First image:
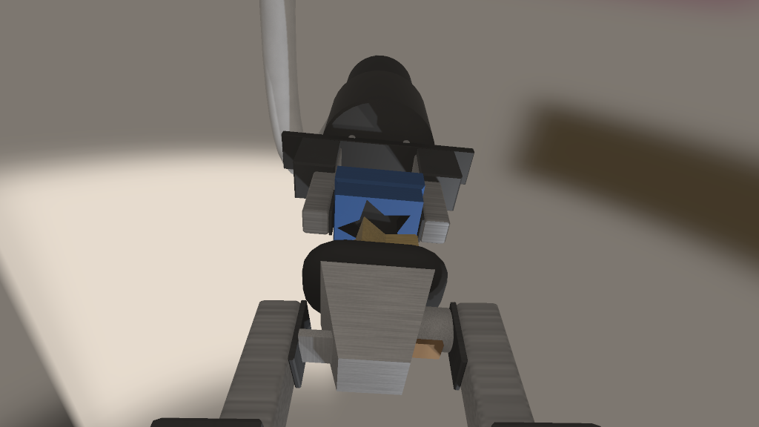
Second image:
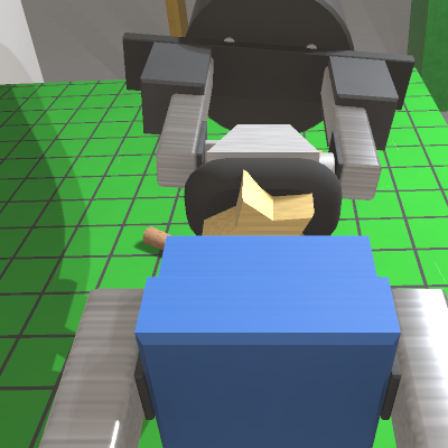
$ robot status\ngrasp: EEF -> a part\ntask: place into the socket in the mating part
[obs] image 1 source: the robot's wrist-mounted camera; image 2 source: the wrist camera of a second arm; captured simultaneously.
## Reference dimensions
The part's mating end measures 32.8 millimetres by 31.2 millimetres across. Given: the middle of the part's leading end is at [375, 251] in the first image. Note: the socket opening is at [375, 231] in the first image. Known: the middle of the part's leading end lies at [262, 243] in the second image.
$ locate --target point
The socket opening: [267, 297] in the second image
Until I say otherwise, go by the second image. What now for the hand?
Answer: Shift the part 1.2 mm right and 17.2 mm to the near side. Then slide it straight in.
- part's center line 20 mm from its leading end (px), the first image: [374, 294]
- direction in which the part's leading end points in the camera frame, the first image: [0.01, -0.60, 0.80]
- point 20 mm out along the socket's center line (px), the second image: [267, 230]
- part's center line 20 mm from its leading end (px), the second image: [263, 195]
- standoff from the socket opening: 32.5 mm
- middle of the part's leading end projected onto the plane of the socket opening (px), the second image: [261, 345]
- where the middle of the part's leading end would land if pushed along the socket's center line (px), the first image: [376, 200]
